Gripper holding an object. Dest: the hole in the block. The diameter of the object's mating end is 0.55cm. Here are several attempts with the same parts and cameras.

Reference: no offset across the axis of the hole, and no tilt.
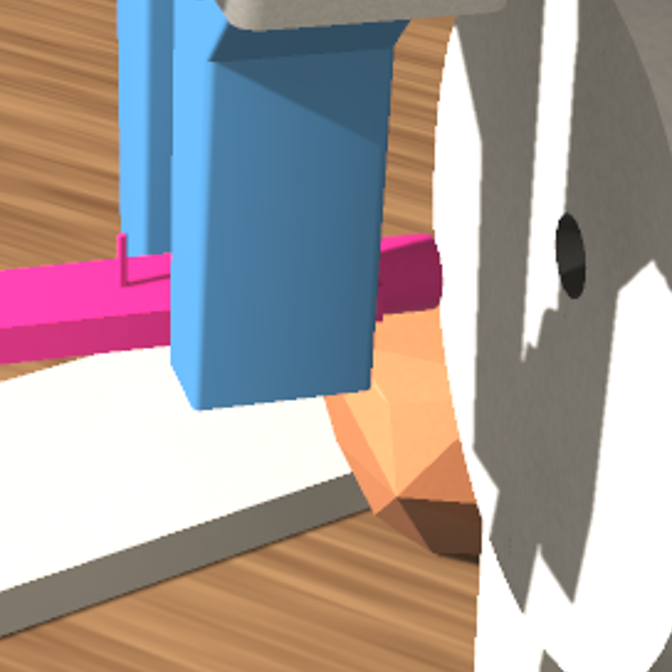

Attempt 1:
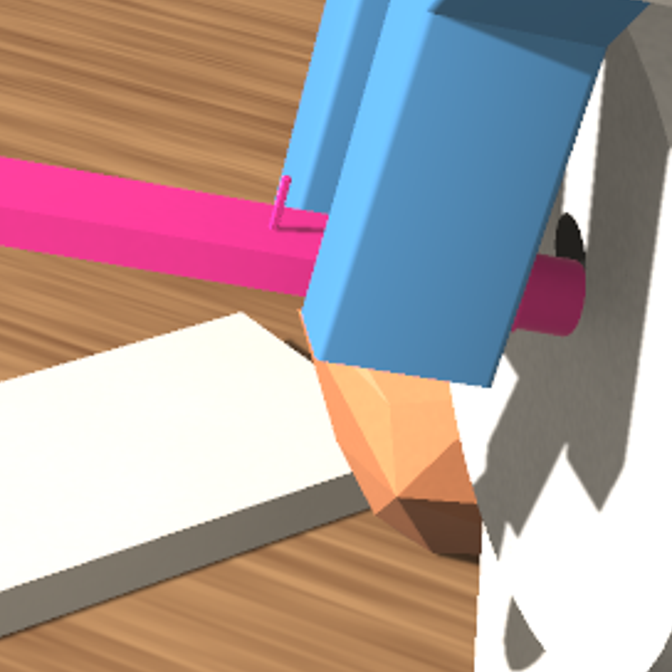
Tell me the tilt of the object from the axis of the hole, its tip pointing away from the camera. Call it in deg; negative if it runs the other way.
0
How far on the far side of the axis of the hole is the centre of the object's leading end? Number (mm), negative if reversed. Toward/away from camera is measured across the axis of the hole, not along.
-3.6
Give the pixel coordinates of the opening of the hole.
(570, 256)

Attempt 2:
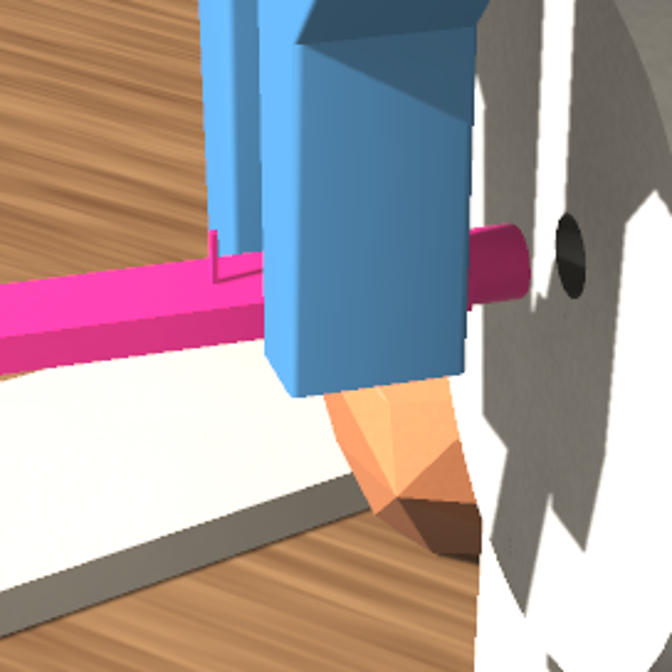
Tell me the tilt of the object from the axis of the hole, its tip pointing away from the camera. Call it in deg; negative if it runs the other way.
-1
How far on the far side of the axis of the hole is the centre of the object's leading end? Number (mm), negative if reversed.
0.0
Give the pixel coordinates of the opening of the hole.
(570, 256)

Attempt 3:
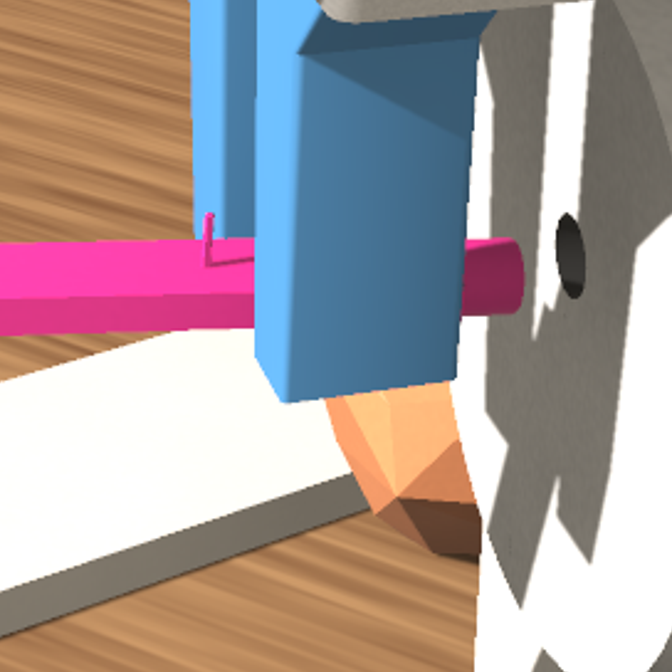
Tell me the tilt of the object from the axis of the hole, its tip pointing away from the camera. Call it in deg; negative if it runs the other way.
-1
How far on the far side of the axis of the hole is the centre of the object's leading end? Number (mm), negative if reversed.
-1.6
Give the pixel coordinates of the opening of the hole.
(570, 256)

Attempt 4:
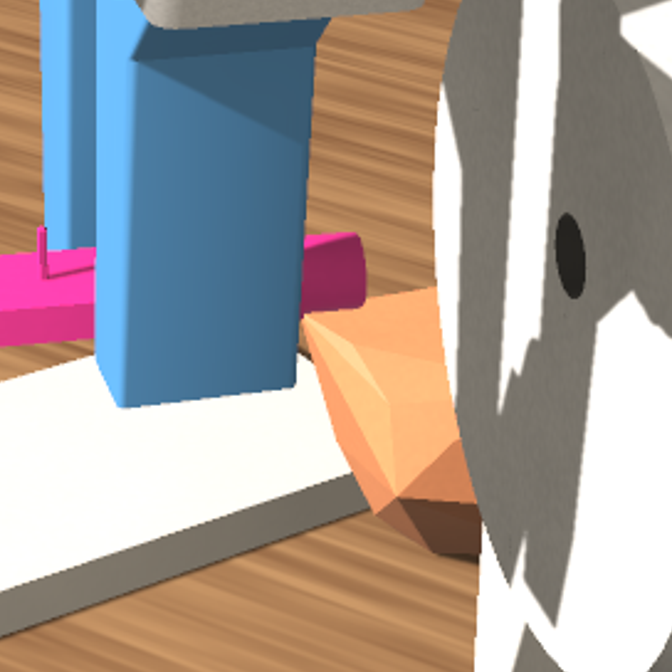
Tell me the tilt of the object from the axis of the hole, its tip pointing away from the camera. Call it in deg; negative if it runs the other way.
-4
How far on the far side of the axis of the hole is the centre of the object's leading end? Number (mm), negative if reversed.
1.5
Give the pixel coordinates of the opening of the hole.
(570, 256)

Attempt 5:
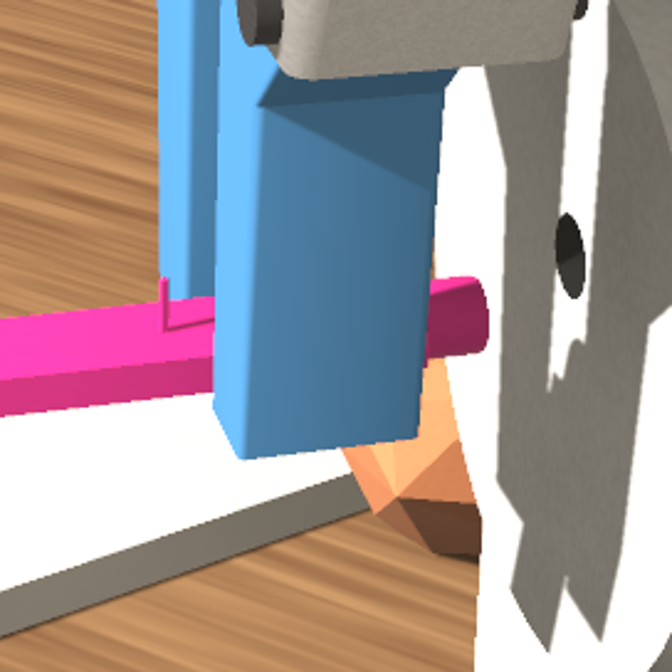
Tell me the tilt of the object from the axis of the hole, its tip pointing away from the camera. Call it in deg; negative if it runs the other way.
0
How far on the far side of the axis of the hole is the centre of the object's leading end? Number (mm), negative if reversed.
-4.1
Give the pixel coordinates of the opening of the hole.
(570, 256)

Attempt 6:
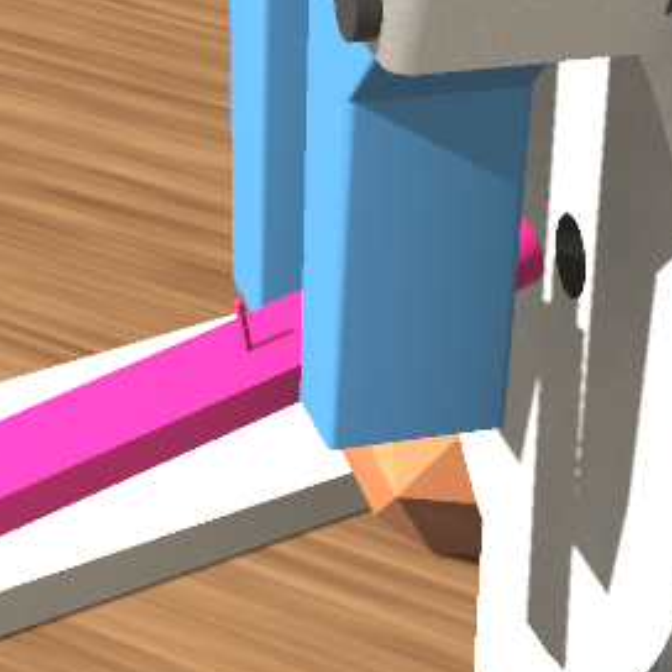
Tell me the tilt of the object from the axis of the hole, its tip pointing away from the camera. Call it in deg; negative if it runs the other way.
7
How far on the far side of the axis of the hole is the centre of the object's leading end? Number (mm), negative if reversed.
-0.7
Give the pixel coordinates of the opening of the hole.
(570, 256)

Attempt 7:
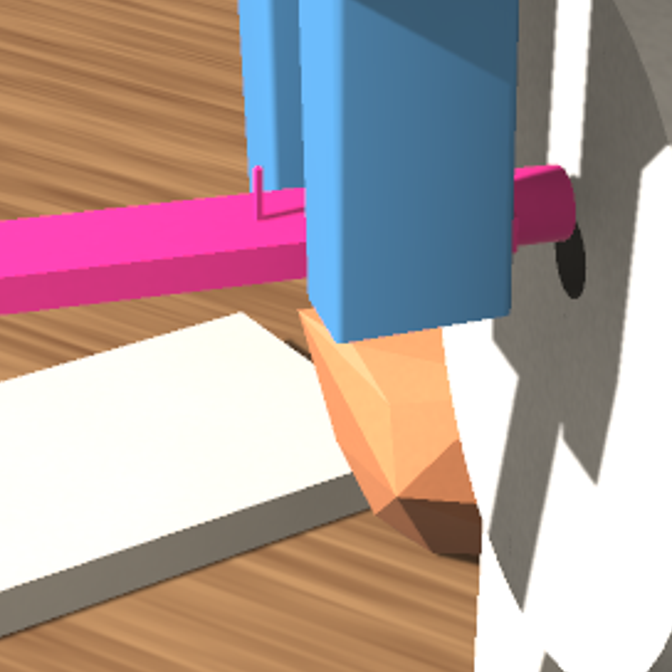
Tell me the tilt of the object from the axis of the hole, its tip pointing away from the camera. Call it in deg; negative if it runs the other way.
0
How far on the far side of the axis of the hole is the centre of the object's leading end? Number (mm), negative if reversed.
-2.9
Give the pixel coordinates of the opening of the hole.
(570, 256)
